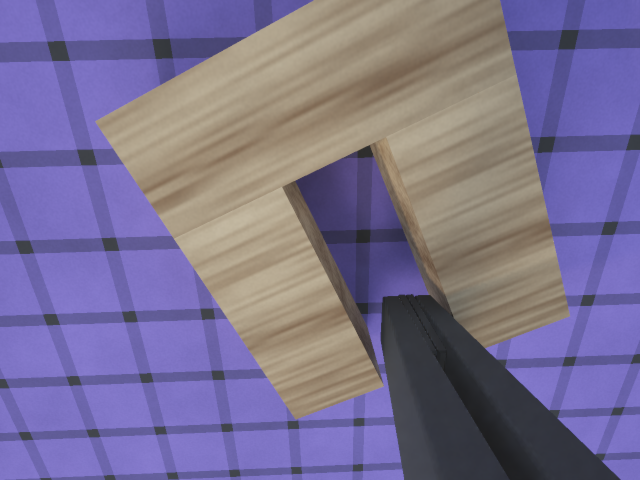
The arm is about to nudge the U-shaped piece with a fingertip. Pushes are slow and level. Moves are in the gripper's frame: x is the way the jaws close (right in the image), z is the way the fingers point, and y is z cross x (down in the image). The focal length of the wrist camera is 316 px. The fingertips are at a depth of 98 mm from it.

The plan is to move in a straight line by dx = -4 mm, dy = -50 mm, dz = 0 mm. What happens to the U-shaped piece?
It slides, and turns counterclockwise by about 20° (seen from above).
